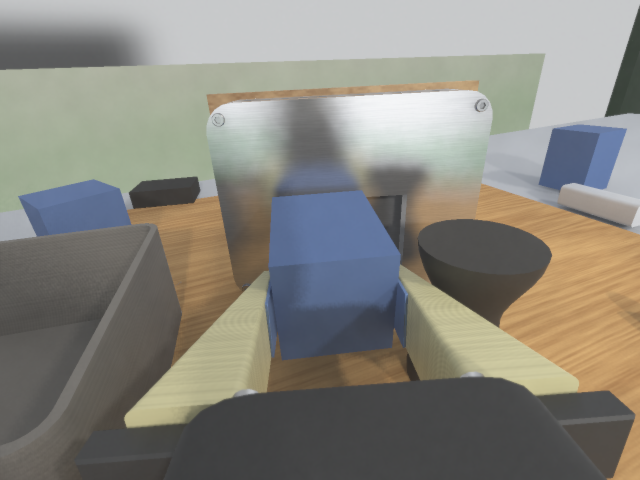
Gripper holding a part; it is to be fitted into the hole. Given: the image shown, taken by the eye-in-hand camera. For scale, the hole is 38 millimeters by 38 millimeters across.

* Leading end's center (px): (319, 233)
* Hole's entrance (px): (361, 238)
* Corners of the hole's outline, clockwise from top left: (317, 200), (407, 194), (401, 271), (321, 277)
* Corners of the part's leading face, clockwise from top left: (272, 197), (361, 190), (360, 264), (281, 272)
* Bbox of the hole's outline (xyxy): [317, 194, 407, 277]
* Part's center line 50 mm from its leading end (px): (336, 311)
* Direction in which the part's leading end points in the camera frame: [-0.11, -0.49, 0.87]
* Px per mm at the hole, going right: 2.3
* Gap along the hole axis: 2.2 mm
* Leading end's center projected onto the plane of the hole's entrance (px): (319, 231)
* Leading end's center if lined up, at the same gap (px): (362, 240)
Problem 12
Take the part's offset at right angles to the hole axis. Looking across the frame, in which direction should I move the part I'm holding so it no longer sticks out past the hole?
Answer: To the right.
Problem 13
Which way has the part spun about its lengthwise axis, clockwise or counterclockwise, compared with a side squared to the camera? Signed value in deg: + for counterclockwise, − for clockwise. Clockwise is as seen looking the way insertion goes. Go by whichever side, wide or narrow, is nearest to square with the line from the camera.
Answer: -9
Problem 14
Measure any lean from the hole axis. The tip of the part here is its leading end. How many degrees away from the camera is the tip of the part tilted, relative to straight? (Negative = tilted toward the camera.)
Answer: -4°
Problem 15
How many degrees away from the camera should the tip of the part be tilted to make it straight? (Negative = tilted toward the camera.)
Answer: 4°
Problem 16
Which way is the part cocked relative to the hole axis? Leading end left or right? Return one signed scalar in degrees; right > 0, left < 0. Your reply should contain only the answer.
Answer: -2
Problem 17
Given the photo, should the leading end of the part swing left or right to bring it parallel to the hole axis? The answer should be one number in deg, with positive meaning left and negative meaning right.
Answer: -2
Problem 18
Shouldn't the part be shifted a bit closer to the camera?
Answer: No
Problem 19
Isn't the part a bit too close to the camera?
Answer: Yes
